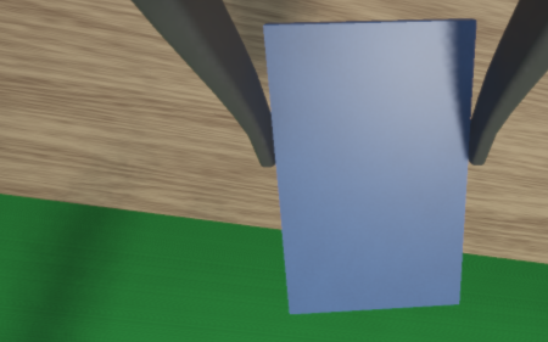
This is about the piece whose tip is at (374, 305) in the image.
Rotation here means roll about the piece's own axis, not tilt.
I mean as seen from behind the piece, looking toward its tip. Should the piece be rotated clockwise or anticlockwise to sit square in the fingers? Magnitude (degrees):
clockwise, 4.8°
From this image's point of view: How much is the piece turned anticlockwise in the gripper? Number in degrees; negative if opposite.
4.8
